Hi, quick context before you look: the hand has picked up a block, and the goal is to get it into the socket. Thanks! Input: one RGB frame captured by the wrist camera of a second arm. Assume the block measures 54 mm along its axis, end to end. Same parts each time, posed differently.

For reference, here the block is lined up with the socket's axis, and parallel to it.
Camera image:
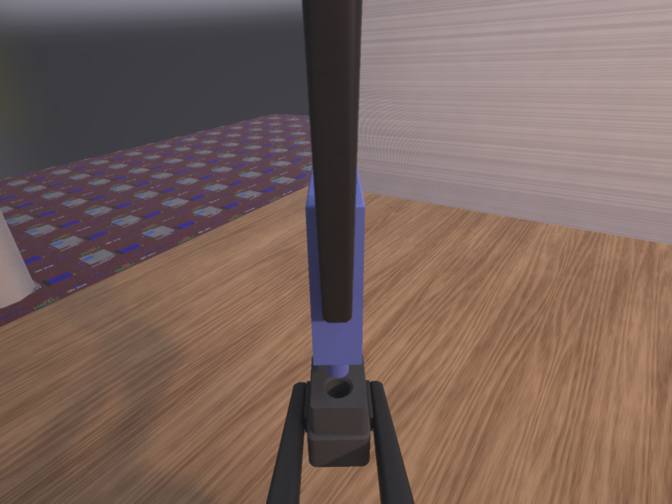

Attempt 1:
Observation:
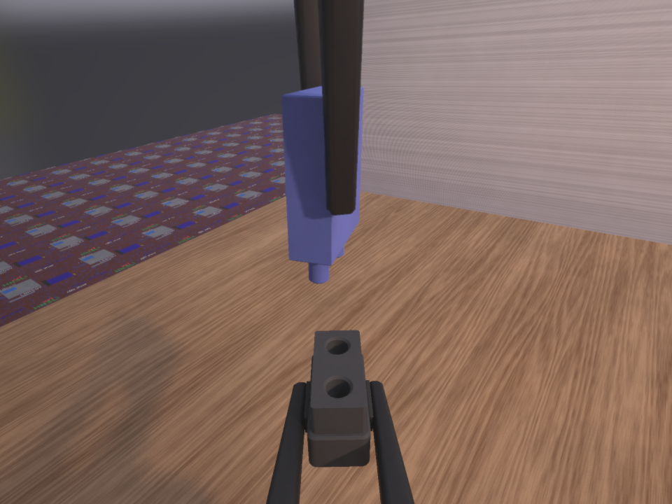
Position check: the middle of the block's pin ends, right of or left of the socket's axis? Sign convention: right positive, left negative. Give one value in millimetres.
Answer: -2.6
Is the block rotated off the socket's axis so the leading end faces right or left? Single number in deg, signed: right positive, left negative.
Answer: -1.3
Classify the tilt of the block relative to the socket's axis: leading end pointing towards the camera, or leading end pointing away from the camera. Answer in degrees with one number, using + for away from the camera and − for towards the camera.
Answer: -1.7
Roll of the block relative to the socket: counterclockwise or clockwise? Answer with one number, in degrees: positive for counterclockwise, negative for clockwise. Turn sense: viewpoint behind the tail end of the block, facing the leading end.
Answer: -16.4
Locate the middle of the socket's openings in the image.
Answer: (337, 364)

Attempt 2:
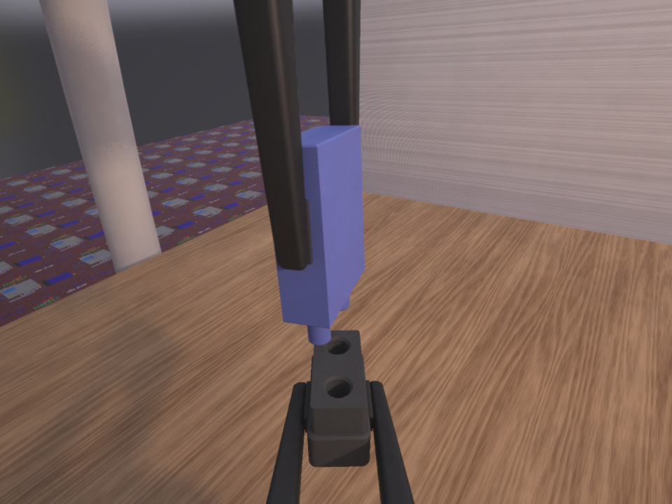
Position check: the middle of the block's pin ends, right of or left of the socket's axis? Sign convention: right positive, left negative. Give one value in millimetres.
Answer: -2.0
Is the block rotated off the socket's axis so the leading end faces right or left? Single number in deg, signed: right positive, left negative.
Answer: 2.1
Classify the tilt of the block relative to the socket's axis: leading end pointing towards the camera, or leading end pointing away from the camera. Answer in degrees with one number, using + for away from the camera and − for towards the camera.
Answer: -4.7
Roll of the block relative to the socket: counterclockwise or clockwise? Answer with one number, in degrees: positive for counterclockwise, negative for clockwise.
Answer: -18.7
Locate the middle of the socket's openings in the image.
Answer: (337, 364)

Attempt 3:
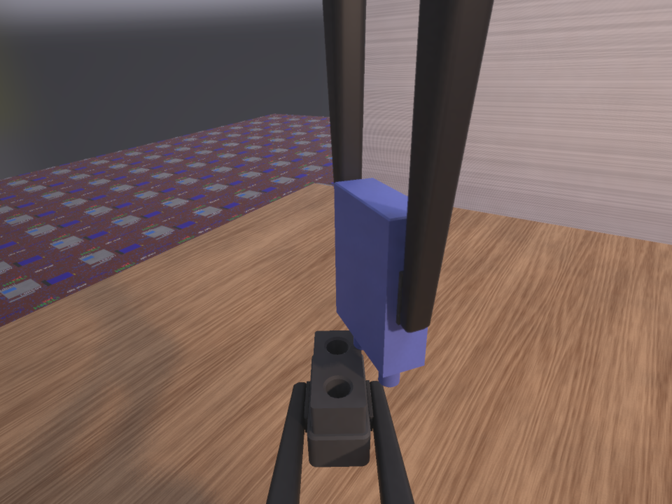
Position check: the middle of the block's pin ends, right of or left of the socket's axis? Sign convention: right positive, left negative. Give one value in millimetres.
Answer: 11.7
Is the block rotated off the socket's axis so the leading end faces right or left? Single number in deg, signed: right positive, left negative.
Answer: 0.2
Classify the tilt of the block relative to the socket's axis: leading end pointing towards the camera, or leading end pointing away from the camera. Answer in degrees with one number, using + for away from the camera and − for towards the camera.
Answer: -3.0
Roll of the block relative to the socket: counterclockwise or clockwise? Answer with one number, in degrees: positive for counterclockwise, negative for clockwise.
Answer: 20.8
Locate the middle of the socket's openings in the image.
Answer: (337, 364)

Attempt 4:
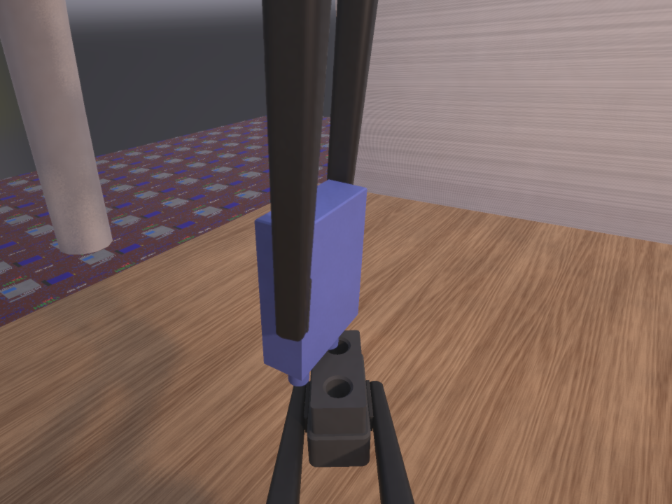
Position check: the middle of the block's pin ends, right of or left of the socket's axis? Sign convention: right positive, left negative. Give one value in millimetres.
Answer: -7.3
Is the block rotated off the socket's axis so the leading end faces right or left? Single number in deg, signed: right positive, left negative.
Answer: -2.7
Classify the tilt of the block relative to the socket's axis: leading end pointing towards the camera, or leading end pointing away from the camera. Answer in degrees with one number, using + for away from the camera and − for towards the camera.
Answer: 1.1
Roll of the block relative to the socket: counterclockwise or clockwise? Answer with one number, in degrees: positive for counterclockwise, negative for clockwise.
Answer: -29.4
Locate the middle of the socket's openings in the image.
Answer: (337, 364)

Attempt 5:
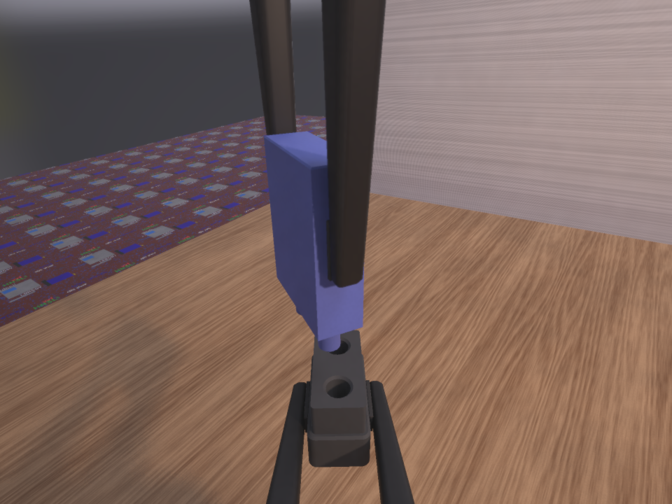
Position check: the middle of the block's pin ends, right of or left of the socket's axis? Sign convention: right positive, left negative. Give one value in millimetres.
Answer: -6.0
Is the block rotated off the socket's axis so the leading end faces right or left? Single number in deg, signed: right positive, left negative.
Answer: 0.0
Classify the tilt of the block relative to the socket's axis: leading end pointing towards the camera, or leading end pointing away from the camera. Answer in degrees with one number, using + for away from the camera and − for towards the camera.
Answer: 0.0
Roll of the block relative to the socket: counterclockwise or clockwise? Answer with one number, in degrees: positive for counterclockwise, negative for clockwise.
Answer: 24.5
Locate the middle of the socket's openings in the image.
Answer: (337, 364)

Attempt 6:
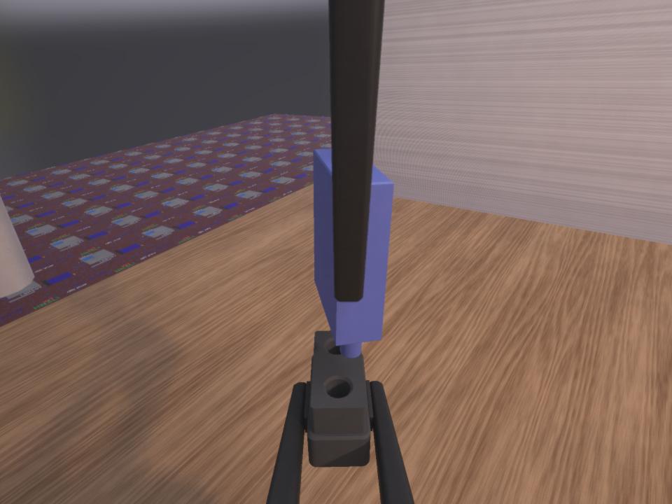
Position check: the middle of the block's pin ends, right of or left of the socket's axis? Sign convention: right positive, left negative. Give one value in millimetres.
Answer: 1.9
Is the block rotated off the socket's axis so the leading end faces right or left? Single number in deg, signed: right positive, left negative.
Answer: -1.7
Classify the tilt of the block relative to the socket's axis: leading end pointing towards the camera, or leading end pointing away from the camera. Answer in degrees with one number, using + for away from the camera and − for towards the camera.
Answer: -0.9
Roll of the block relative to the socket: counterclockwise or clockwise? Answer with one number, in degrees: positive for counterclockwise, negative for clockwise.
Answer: 11.9
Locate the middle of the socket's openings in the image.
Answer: (337, 364)

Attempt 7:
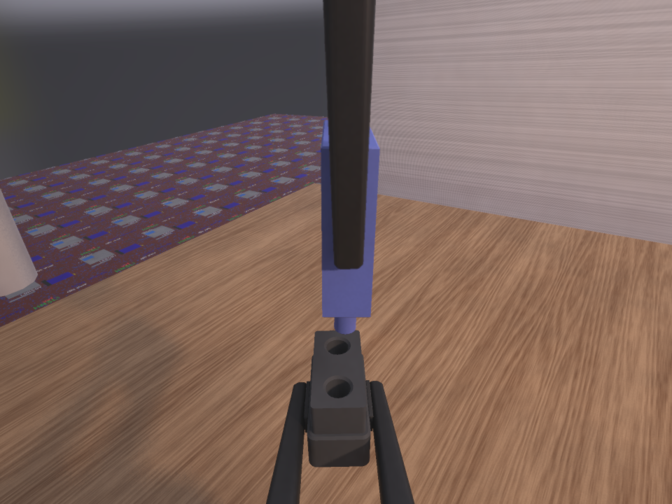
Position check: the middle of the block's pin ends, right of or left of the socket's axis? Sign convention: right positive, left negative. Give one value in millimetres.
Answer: 2.2
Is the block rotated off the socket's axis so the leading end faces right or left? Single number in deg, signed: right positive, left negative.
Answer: -1.3
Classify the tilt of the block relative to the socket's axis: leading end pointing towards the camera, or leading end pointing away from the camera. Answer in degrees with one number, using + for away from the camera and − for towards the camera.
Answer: -0.7
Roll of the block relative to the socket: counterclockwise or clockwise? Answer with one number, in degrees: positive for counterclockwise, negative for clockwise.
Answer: 0.0
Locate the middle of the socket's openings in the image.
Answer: (337, 364)
